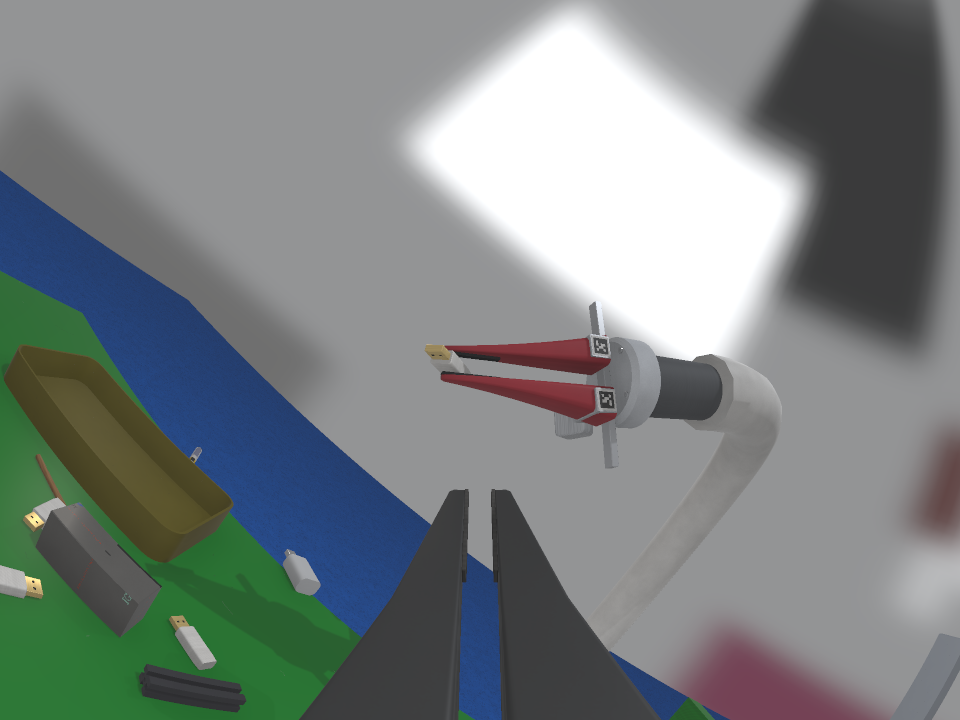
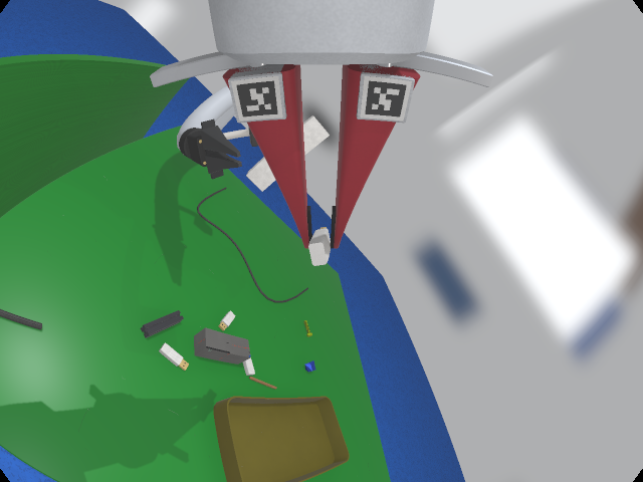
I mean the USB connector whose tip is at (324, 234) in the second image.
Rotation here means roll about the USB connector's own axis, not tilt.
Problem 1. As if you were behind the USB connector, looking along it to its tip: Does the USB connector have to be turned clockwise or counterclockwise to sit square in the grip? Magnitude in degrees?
11° clockwise
